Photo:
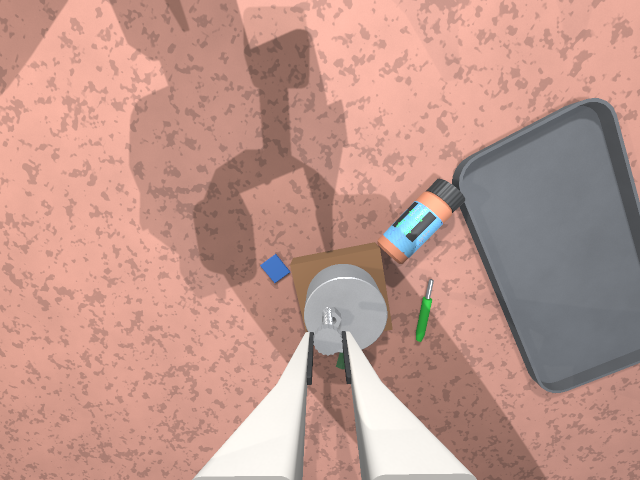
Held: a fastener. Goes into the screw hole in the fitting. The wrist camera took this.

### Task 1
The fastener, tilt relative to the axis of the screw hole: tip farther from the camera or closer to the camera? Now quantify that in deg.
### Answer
6° farther

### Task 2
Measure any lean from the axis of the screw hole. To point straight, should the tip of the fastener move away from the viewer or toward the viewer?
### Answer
toward

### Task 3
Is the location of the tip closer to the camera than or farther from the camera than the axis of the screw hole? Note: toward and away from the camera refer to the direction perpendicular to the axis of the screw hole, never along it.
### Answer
Closer
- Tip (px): (327, 311)
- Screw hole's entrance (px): (331, 320)
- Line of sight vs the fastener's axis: 23°
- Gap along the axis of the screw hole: 11.2 mm
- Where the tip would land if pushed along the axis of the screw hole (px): (327, 303)
